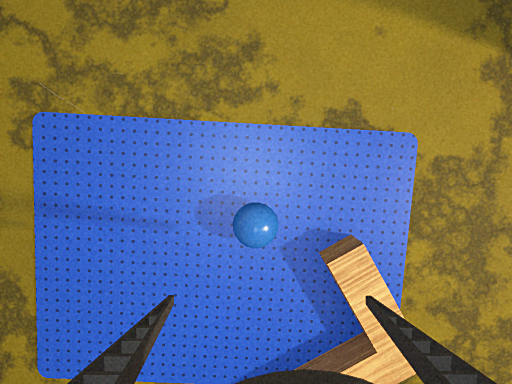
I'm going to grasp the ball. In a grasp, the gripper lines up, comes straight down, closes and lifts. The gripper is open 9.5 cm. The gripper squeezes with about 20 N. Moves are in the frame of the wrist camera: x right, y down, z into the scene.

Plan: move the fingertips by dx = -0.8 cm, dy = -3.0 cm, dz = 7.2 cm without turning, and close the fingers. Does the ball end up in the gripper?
Yes

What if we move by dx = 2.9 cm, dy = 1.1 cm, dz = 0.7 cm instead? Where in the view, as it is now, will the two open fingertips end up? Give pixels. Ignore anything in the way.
(233, 316) and (416, 316)

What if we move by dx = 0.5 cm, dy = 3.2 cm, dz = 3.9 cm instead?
(198, 329) and (351, 329)

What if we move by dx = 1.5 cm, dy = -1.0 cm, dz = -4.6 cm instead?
(181, 316) and (453, 317)
